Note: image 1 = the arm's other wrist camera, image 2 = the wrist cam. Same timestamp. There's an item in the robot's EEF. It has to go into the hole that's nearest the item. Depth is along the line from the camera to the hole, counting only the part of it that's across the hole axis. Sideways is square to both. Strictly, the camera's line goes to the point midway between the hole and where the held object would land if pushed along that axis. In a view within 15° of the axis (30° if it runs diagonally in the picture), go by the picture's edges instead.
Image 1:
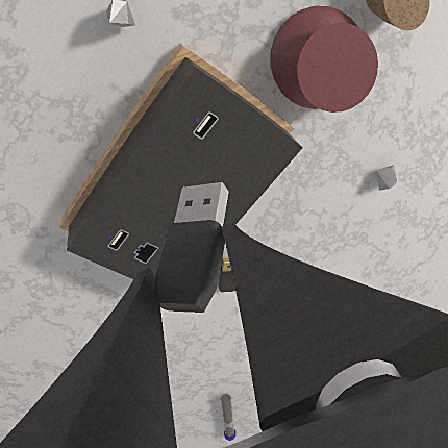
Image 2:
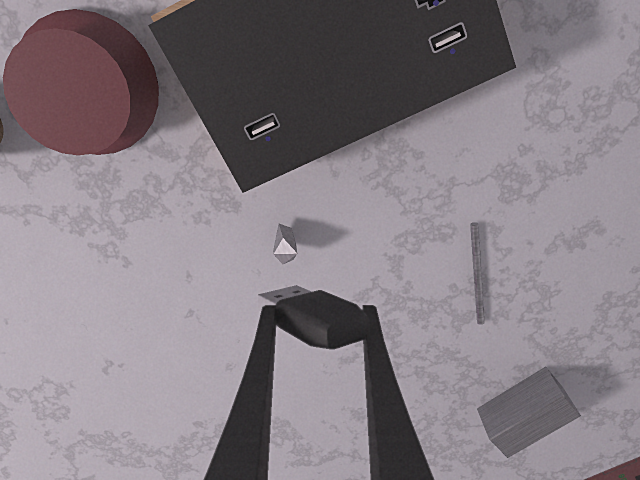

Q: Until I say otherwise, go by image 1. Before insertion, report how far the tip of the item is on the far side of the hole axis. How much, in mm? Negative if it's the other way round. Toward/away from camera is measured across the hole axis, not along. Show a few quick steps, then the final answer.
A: Image 1: tip at [205, 189], hole at [205, 125]
Image 2: tip at [278, 297], hole at [261, 126]
Let g be the gap along the axis, d the offset away from image 1's camera, and s the offset to the right in image 1
s ≈ -10.4 mm
In image 1 it looks 14.2 mm out along the axis: 0.42 g + 0.91 d + 0.06 s = 14.2
In image 2 it looks 41.2 mm out along the axis: 0.24 g - 0.92 d + 0.31 s = 41.2
Solving: g = 89.4 mm, d = -25.0 mm
So: -25.0

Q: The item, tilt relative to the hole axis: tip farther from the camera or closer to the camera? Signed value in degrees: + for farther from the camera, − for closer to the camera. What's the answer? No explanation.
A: -16

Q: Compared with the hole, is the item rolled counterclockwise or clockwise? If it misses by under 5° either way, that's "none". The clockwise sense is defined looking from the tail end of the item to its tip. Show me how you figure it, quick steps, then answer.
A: Across its tip, its midline runs from [185, 191] to [225, 186]
Matched to the hole, that would run from [191, 196] to [220, 181]
So it's rolled about 25° clockwise
So: clockwise

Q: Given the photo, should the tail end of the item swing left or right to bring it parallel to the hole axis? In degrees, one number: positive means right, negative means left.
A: 30

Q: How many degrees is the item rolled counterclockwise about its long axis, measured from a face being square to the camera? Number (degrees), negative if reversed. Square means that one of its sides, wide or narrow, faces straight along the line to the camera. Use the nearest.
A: 32

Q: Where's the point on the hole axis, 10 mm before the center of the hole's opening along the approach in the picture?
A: [210, 133]

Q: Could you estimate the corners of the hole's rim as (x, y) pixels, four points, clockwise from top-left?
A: [209, 112], [217, 118], [201, 138], [193, 133]

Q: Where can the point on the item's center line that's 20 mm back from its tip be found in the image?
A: [191, 256]

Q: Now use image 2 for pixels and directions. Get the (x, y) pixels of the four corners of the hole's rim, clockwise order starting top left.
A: [245, 127], [273, 114], [278, 125], [251, 138]

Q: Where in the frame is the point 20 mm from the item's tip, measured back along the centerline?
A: [317, 316]

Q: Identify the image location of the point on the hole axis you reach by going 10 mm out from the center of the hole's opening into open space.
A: [259, 132]

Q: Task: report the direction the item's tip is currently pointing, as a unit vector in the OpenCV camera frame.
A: [-0.53, -0.14, 0.84]

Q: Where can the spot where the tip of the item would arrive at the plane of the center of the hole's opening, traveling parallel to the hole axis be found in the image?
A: [288, 186]

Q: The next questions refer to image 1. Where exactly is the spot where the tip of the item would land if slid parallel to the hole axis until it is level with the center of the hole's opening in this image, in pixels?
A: [161, 93]

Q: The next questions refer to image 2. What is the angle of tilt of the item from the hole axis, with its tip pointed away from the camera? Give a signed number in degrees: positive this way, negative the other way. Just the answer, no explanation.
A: 22

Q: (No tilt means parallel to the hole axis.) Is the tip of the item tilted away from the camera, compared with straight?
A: Yes
